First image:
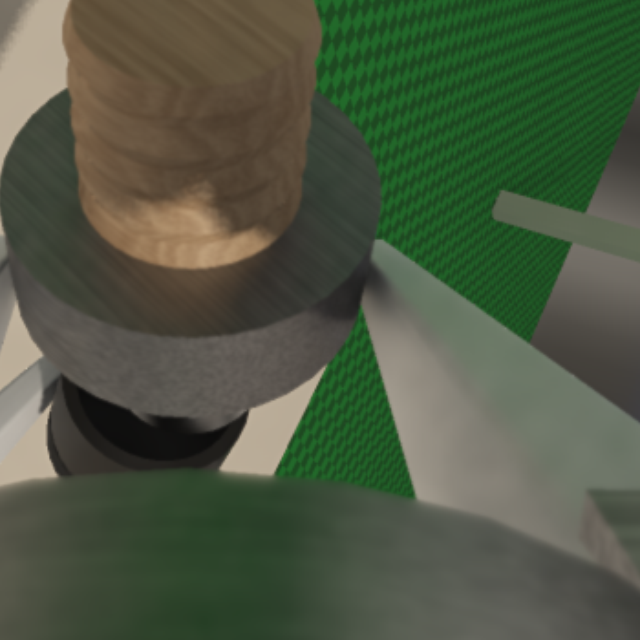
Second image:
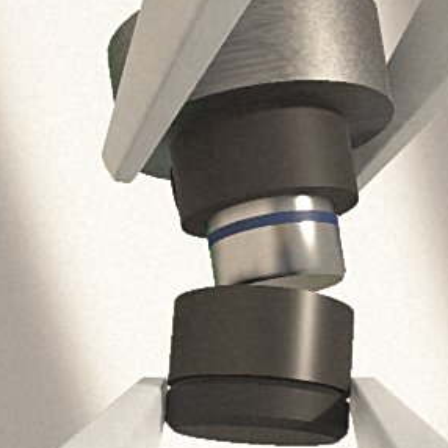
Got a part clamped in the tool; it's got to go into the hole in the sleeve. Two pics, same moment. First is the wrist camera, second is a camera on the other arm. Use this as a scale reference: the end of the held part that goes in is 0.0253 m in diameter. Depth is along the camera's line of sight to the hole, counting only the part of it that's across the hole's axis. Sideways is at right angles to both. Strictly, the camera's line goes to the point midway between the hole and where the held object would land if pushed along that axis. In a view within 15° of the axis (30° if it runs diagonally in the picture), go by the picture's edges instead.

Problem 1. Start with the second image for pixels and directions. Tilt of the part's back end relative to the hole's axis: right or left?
Left
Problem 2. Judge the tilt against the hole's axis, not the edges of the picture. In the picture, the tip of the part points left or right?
right
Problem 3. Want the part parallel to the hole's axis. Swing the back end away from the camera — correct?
Yes
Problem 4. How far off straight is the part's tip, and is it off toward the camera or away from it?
5°, away from the camera
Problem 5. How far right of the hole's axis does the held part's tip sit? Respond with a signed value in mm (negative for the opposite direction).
3.1
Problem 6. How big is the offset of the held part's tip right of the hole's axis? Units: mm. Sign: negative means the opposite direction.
3.1
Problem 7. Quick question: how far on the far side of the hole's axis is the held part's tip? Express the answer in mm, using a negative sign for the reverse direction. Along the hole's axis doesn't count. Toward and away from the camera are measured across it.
3.0
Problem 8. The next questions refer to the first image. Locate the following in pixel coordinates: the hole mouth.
(158, 384)
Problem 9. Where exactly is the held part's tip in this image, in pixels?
(188, 373)
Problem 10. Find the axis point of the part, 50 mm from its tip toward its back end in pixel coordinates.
(190, 174)
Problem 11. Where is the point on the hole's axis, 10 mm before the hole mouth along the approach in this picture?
(170, 357)
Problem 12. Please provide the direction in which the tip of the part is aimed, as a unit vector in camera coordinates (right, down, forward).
[-0.01, 0.63, 0.78]
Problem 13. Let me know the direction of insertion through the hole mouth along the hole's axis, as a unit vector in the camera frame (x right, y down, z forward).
[-0.24, 0.55, 0.80]
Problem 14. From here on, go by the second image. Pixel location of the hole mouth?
(264, 309)
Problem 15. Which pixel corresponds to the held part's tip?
(281, 289)
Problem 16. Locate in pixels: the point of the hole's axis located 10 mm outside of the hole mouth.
(267, 258)
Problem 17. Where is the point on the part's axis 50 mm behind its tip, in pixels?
(241, 36)
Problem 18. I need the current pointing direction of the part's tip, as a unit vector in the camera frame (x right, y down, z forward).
[0.15, 0.99, -0.05]
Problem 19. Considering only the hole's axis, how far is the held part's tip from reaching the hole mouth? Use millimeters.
5.0 mm
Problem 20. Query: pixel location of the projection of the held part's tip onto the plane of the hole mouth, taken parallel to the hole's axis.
(280, 314)
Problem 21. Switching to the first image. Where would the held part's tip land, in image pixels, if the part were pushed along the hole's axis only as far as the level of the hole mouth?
(181, 386)
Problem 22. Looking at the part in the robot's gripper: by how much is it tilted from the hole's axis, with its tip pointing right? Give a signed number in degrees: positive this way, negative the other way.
14
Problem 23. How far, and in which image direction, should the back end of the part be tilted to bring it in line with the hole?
14° to the right
